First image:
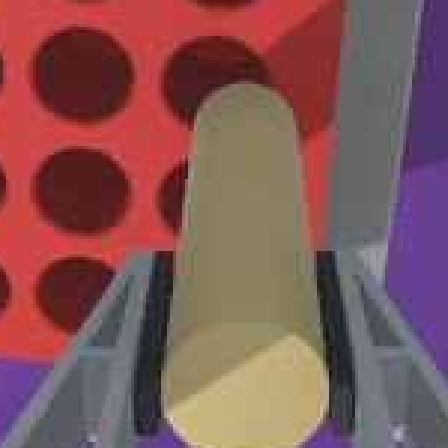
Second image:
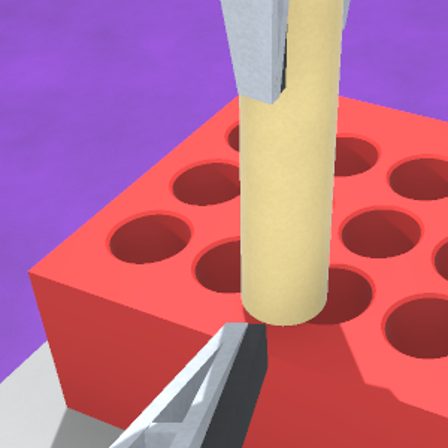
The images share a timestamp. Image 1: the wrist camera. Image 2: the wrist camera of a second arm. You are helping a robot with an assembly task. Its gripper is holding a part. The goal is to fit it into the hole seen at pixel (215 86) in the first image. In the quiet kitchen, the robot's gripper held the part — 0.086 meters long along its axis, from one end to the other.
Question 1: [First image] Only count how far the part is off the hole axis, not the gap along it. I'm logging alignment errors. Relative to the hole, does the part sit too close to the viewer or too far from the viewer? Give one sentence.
It sits too far from the viewer.

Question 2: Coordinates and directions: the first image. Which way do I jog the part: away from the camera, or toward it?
toward

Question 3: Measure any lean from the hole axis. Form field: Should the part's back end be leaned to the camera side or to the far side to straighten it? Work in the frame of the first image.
The back end should be leaned 7° to the far side.

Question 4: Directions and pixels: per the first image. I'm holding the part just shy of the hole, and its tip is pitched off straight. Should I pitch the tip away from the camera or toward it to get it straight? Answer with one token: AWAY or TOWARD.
TOWARD

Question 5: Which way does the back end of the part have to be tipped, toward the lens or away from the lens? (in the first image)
Away from the lens

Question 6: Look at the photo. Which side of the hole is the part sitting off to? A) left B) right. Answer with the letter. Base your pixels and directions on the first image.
B

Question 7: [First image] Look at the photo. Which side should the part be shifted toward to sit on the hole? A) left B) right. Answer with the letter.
A
